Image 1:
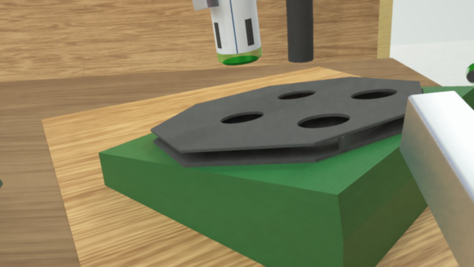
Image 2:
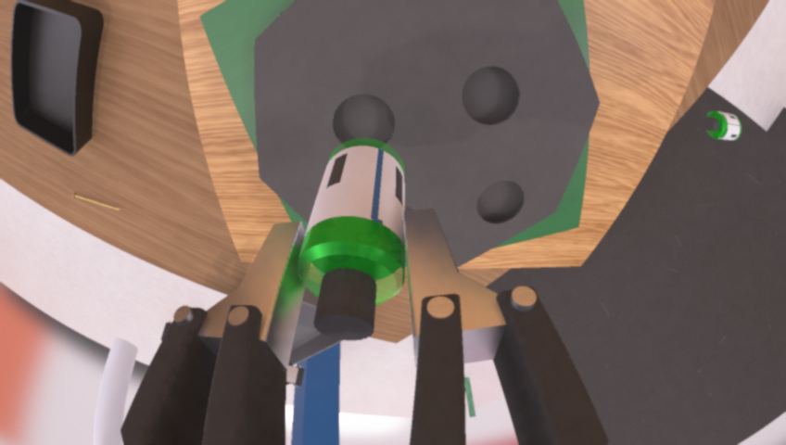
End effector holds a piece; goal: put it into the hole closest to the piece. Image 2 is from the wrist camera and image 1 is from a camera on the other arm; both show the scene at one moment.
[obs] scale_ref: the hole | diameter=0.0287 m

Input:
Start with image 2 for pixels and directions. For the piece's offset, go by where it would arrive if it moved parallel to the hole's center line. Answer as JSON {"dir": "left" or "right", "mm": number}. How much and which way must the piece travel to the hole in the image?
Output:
{"dir": "left", "mm": 3}
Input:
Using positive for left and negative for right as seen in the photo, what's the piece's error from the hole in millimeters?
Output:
-3 mm
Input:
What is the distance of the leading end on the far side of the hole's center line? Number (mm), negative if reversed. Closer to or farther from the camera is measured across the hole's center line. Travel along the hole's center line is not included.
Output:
+5
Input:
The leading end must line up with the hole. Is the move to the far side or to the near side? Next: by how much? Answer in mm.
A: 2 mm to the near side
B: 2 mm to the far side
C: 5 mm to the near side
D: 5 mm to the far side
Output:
C
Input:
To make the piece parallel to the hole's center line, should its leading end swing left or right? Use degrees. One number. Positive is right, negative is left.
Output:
-1
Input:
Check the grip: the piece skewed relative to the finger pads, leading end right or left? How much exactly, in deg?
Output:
Right, 4°
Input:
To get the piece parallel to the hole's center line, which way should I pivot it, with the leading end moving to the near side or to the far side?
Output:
Far side
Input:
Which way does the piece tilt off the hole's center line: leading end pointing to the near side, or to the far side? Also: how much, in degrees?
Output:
Near side, 9°
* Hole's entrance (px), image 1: [242, 117]
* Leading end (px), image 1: [240, 60]
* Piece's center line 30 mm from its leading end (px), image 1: [233, 10]
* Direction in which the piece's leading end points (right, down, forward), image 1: [0.13, 0.91, 0.40]
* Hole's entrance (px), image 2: [363, 124]
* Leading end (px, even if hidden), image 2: [366, 168]
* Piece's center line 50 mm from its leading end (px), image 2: [348, 287]
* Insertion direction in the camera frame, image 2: [-0.01, -0.61, 0.79]
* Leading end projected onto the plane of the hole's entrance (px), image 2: [369, 134]
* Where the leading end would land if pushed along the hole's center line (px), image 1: [250, 117]
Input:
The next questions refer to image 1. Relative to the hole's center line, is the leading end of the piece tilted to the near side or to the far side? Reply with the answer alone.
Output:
Far side
